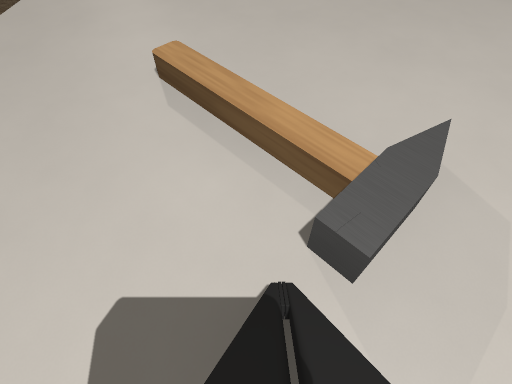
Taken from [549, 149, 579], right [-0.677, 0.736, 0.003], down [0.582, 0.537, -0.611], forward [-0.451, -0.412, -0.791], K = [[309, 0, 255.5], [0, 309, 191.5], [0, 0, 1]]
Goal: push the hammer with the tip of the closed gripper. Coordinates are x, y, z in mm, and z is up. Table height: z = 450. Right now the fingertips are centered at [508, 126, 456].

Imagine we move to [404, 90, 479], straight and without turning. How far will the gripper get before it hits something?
About 24 mm

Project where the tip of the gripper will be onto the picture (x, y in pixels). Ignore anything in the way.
[355, 93]
